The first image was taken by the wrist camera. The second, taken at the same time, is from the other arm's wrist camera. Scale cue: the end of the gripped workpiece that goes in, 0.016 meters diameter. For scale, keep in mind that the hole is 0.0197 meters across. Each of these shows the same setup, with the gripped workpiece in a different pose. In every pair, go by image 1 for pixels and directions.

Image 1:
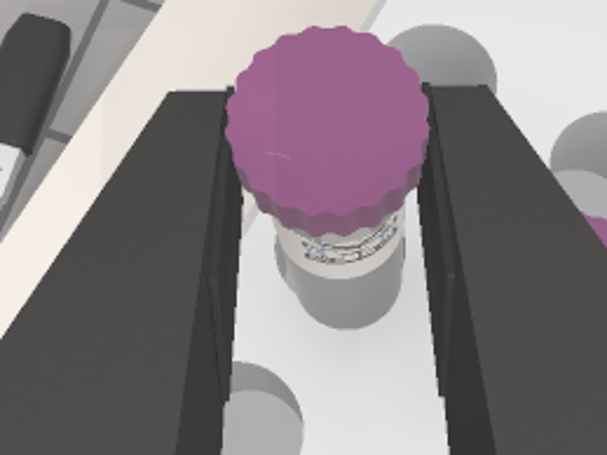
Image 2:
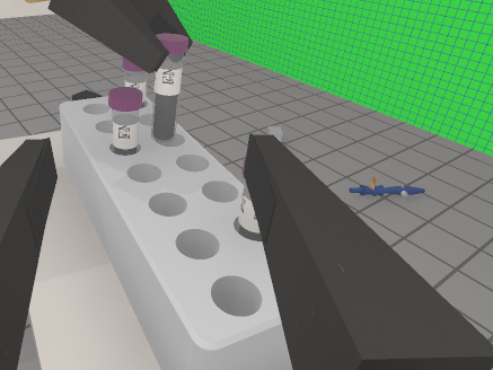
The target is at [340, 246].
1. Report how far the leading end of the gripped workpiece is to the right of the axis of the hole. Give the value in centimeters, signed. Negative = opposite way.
0.11
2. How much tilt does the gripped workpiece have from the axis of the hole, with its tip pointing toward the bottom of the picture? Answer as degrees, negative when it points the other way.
0
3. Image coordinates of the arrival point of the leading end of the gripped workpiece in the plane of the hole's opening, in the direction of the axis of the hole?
[347, 278]
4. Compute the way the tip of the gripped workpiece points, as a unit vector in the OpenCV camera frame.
[0.04, 0.37, 0.93]

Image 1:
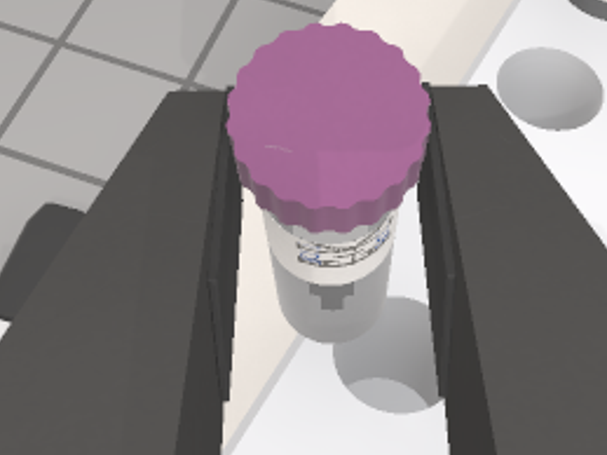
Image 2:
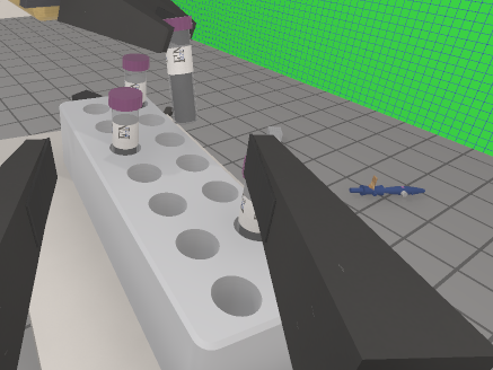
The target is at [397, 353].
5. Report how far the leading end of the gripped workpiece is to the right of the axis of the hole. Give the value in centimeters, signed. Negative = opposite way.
-1.12
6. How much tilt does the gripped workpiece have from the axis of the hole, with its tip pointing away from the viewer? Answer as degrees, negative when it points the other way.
15
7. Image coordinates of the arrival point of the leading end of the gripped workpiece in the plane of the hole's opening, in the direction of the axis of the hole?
[327, 325]
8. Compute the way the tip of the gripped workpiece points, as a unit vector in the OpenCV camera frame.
[0.00, 0.41, 0.91]

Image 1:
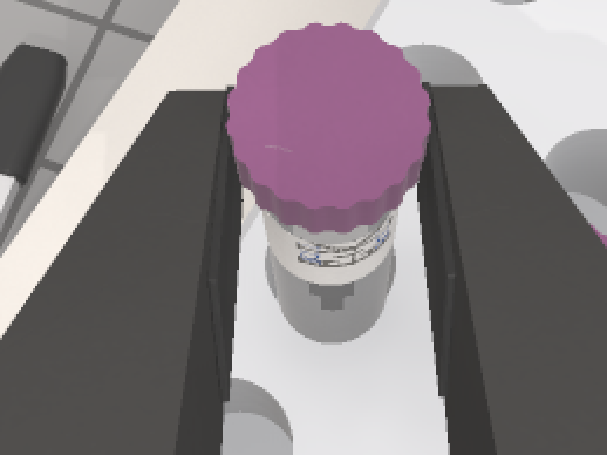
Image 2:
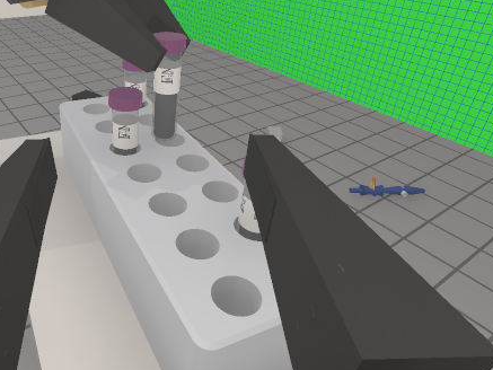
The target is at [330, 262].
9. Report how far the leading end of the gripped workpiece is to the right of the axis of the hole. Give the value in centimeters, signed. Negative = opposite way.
0.01
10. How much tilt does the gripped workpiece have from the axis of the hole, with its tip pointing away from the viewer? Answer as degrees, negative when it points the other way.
0
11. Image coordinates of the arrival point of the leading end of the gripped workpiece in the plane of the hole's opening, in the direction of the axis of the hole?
[332, 293]
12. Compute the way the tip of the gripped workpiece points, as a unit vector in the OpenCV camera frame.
[0.00, 0.41, 0.91]

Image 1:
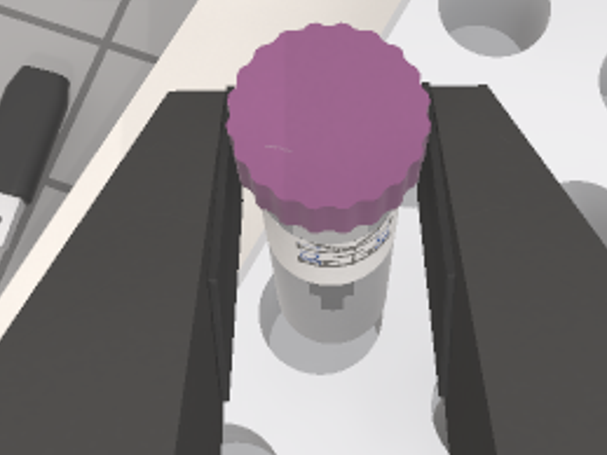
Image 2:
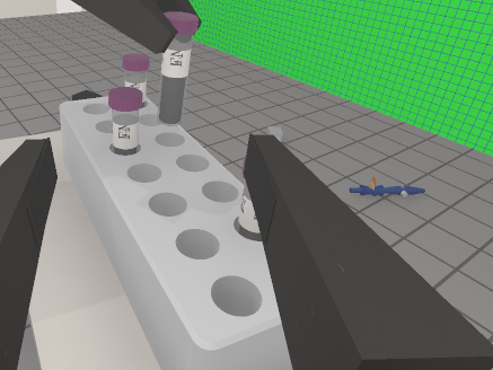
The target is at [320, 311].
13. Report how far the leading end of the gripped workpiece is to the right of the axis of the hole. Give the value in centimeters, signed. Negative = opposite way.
0.19
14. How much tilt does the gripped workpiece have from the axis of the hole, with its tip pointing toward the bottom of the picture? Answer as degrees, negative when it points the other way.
3
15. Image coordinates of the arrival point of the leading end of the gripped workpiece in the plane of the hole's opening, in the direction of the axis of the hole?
[332, 311]
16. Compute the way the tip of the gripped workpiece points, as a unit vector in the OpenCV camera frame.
[0.00, 0.41, 0.91]

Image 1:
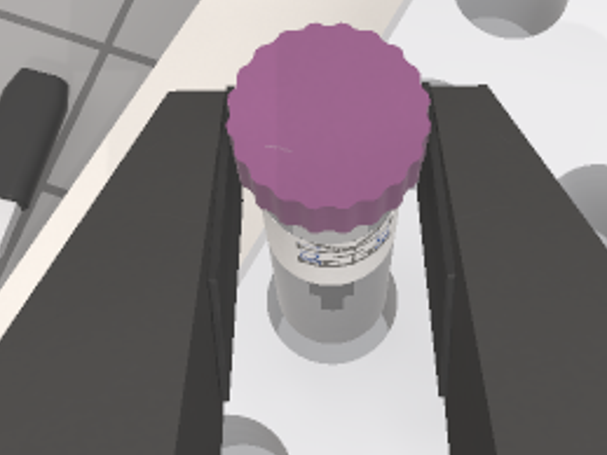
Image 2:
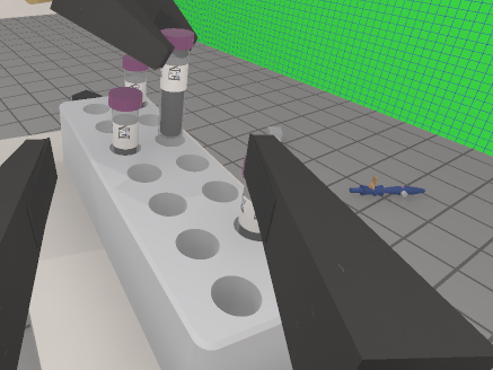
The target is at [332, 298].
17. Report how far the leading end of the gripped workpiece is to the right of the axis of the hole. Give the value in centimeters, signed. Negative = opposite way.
0.00
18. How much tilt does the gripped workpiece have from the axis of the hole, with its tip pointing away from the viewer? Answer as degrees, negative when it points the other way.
0
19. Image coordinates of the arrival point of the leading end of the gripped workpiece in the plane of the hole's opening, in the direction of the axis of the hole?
[332, 298]
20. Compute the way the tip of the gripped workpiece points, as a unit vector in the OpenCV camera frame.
[0.00, 0.41, 0.91]

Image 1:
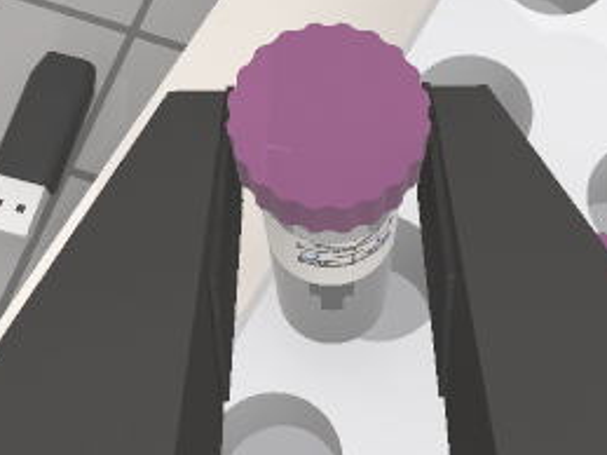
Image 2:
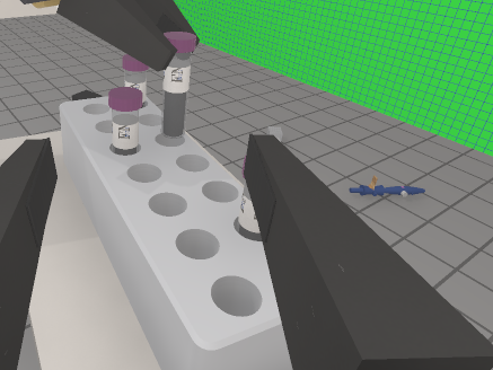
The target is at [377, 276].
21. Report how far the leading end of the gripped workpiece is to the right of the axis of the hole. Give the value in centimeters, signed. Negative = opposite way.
-0.67
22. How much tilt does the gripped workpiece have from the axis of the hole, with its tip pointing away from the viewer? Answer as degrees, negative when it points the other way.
0
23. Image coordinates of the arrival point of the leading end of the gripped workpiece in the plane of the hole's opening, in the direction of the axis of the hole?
[332, 292]
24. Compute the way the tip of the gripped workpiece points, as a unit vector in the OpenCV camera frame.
[0.00, 0.41, 0.91]
